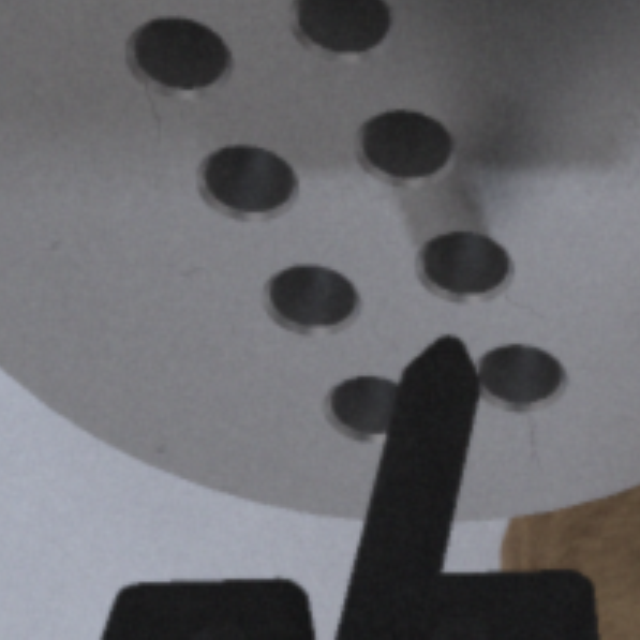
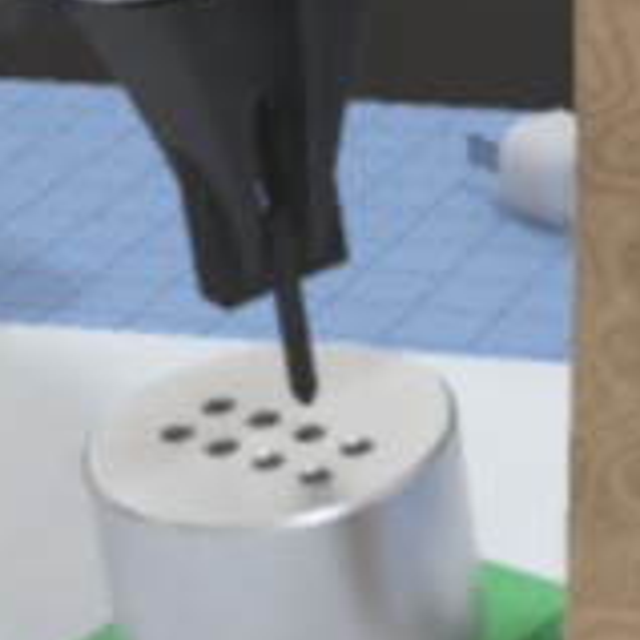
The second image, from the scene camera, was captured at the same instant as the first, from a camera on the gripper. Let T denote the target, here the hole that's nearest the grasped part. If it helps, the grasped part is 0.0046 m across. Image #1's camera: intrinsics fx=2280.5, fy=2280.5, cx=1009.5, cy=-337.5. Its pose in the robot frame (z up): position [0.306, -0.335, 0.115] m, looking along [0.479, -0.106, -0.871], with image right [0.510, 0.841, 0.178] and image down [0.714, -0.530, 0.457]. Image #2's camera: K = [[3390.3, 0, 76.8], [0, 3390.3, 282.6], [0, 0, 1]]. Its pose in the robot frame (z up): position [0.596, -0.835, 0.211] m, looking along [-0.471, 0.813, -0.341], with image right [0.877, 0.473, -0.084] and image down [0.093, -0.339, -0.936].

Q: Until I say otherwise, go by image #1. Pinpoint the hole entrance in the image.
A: (464, 268)

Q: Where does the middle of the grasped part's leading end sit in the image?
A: (449, 345)

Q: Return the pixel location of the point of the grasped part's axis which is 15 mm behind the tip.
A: (398, 565)

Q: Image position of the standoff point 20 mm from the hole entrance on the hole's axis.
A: (402, 542)

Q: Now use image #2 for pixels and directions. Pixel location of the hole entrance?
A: (309, 432)

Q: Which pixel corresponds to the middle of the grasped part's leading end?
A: (307, 404)

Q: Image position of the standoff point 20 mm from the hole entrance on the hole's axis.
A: (289, 319)

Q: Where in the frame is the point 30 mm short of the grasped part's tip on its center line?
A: (277, 234)

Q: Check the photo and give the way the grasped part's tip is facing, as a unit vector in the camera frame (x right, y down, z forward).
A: [0.18, 0.87, 0.46]

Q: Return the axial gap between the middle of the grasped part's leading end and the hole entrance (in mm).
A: 5.4 mm

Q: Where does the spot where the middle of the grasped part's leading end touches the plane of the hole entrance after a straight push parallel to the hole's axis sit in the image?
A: (312, 434)

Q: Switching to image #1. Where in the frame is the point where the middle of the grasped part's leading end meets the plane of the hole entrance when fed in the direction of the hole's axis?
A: (464, 278)

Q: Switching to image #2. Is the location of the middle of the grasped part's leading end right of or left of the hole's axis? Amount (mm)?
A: Right, 0.4 mm

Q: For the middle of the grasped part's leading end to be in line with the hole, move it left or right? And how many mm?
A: Left, 0.4 mm

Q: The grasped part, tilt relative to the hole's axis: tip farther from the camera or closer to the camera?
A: Farther

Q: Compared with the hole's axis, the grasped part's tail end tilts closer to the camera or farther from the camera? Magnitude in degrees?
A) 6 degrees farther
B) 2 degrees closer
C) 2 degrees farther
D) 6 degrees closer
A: B

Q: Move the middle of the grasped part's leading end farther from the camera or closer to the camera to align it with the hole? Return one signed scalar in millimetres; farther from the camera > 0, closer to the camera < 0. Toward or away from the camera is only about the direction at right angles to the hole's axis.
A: 0.8
